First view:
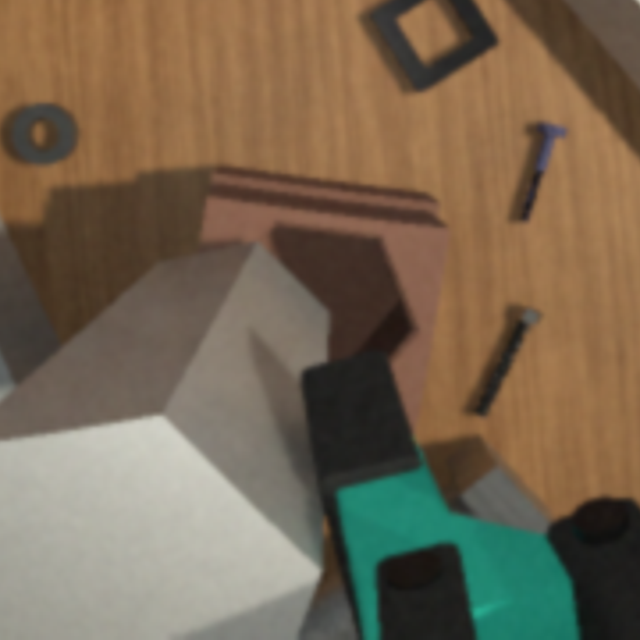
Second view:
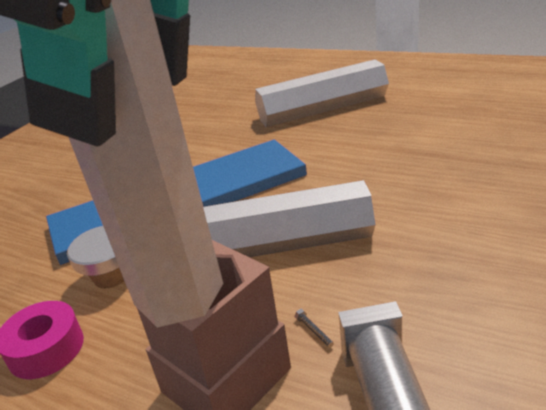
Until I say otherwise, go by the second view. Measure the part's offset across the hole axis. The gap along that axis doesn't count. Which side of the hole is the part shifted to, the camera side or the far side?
The camera side, 12 mm.

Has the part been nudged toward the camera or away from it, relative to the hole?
Toward it

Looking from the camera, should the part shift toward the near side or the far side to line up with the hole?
Far side

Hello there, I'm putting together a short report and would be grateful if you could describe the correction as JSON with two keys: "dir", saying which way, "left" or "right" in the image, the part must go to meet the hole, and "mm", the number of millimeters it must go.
{"dir": "right", "mm": 10}

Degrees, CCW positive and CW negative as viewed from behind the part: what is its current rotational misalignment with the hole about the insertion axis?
22°

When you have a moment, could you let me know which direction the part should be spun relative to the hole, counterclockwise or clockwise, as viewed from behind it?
Clockwise

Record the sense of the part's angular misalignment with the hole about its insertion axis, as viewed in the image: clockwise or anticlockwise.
anticlockwise
